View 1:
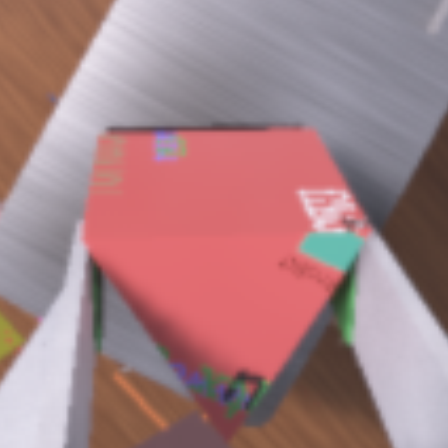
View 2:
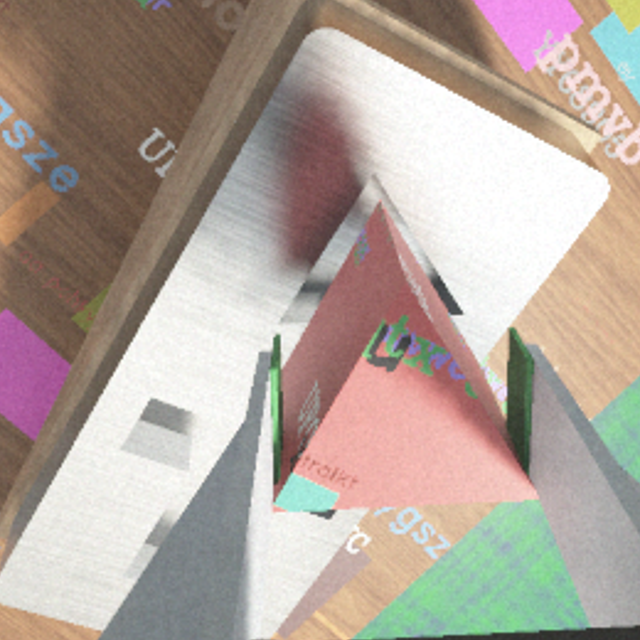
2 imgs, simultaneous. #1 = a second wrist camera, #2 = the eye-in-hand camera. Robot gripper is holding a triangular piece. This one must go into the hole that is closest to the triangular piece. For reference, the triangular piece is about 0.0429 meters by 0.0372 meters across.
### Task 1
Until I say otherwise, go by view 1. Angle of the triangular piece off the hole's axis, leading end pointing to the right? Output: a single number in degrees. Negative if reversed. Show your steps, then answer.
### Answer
Leading end at [207, 190]
50 mm back along its center line: [226, 301]
If it were straight, that would be at [213, 221]
The difference has a component of 13.3 px to the right
At about 6.58 px/mm, that's 13.3 / 6.58 = 2.0 mm
Its back end leans asin(2.0 / 50) = 2° that way, so its leading end points to the left
So: -2
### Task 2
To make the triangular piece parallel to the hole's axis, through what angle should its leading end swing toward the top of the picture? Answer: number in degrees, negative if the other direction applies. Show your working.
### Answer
Leading end at [207, 190]
50 mm back along its center line: [226, 301]
If it were straight, that would be at [213, 221]
The difference has a component of 82.0 px toward the bottom of the picture
At about 6.46 px/mm, that's 82.0 / 6.46 = 12.7 mm
Its back end leans asin(12.7 / 50) = 15° that way, so its leading end points toward the top of the picture
So: -15
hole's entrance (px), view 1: [206, 183]
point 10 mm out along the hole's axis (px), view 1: [206, 187]
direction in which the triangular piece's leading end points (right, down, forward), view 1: [-0.07, -0.24, 0.97]
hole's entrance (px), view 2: [372, 273]
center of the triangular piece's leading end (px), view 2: [380, 314]
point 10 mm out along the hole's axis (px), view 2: [377, 298]
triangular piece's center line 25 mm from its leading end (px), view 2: [390, 362]
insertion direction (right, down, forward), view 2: [-0.12, -0.49, 0.87]
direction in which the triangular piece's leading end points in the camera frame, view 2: [-0.09, -0.25, 0.96]
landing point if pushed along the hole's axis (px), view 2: [372, 273]
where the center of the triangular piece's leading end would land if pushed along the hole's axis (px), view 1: [205, 183]
